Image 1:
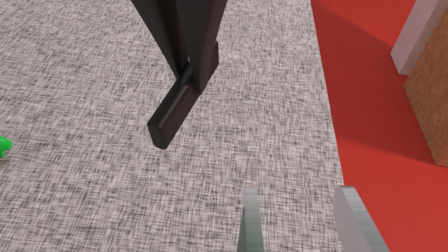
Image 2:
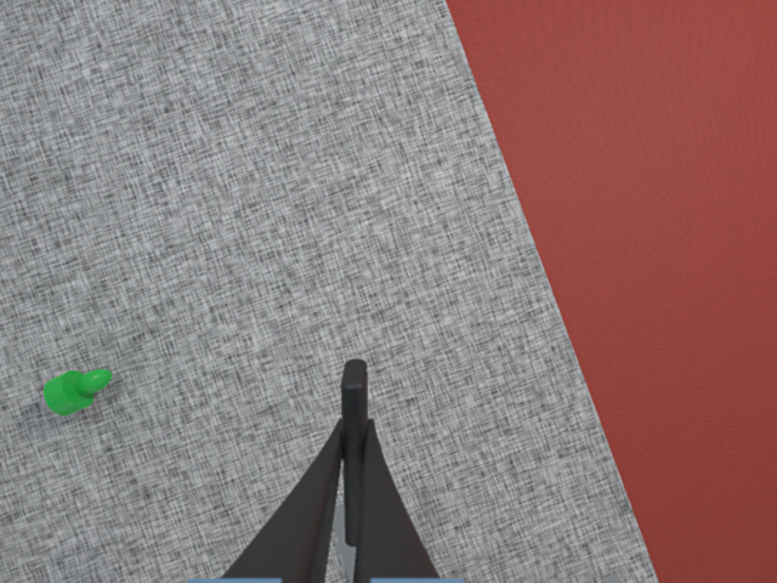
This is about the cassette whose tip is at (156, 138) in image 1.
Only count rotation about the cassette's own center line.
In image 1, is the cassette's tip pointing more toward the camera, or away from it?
Toward
